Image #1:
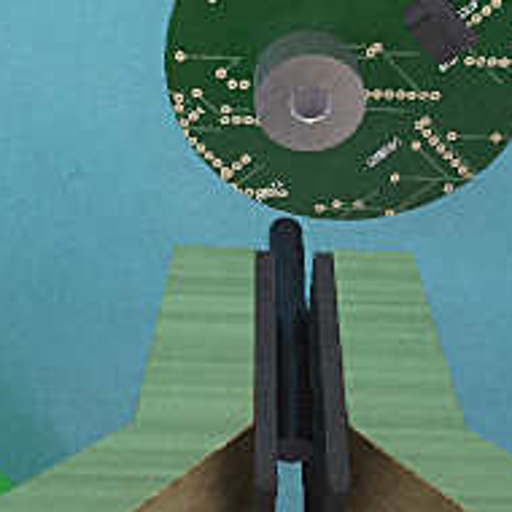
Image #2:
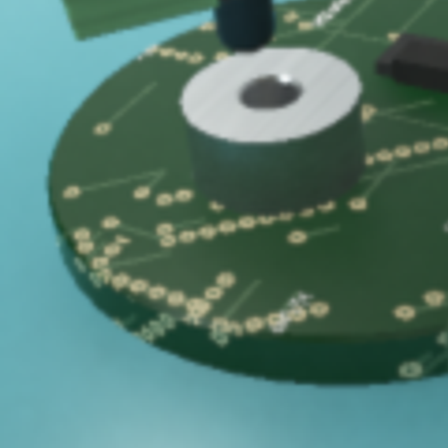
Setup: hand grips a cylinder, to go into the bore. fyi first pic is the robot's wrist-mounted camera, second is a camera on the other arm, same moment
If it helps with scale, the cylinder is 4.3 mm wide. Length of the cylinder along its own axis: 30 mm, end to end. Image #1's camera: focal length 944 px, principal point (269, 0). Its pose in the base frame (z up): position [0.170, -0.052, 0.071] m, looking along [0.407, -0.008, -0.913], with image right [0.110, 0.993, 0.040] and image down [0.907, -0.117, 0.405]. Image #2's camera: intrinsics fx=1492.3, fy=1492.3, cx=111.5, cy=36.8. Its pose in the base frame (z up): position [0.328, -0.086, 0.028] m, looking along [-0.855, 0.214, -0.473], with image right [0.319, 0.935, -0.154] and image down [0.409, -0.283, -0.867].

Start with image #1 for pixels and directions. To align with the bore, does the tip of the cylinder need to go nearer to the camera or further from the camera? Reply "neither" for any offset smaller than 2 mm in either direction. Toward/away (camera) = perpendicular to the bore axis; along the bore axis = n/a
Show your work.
Image #1: tip at (285, 222), bore at (310, 104)
Image #2: tip at (248, 47), bore at (270, 92)
Let g be the gap along the axis, d the offset away from image #1's camera, and s the offset to the right in image #1
s ≈ -5.0 mm
In image #1 it looks 13.7 mm out along the axis: 0.51 g + 0.86 d + 0.03 s = 13.7
In image #2 it looks 3.3 mm out along the axis: 0.86 g - 0.48 d + 0.18 s = 3.3
Solving: g = 10.4 mm, d = 9.9 mm
Answer: nearer

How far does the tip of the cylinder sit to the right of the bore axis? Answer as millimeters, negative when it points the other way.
-5.0

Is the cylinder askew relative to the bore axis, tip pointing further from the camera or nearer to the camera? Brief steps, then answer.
Tip at (285, 222)
20 mm back along its center line: (289, 364)
If it were straight, that would be at (295, 342)
The difference has a component of 22.6 px further from the camera
At about 7.34 px/mm, that's 22.6 / 7.34 = 3.1 mm
Its rear end leans asin(3.1 / 20) = 9° that way, so its tip points nearer to the camera
Answer: nearer

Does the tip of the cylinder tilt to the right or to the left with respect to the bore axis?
right
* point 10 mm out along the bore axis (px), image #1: (317, 146)
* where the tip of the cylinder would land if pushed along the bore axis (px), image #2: (264, 171)
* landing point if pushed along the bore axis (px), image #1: (280, 172)
